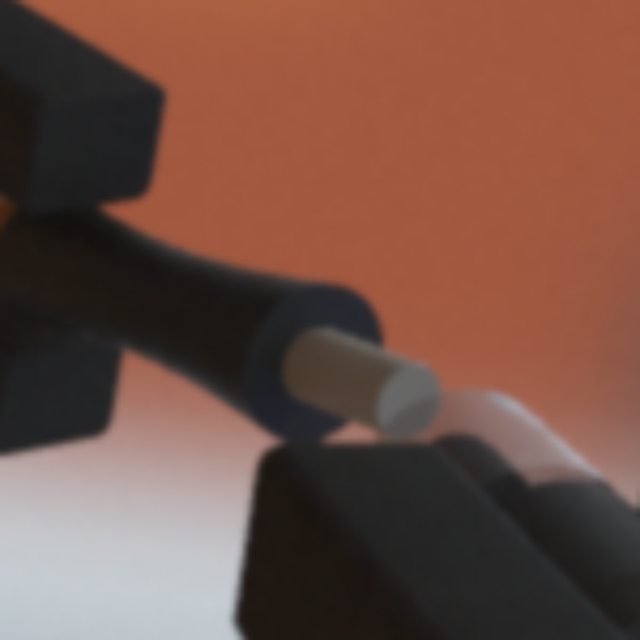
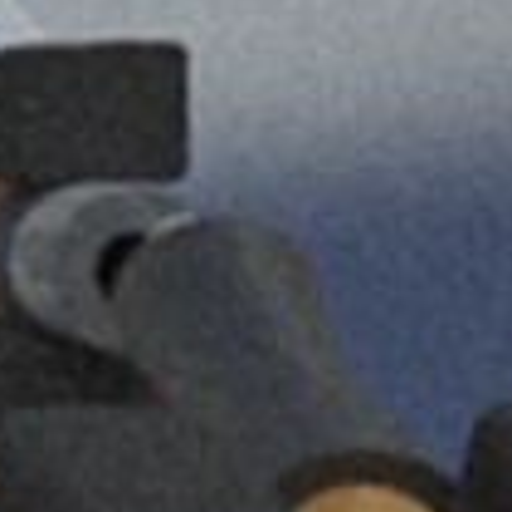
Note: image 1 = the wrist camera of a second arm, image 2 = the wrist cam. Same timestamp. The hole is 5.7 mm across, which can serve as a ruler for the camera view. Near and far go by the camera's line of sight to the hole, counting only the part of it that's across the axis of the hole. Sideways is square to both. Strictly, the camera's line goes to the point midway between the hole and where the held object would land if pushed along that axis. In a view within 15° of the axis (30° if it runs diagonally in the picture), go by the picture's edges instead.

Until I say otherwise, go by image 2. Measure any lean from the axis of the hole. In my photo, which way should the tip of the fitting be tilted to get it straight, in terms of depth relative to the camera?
Toward the camera

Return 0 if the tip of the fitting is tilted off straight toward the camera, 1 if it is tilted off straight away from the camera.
1

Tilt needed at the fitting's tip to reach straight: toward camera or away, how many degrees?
Toward, 4°

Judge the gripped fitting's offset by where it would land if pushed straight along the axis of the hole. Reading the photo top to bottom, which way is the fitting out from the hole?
Toward the top

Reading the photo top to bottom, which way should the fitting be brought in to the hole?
Toward the bottom

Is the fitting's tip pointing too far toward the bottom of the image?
No
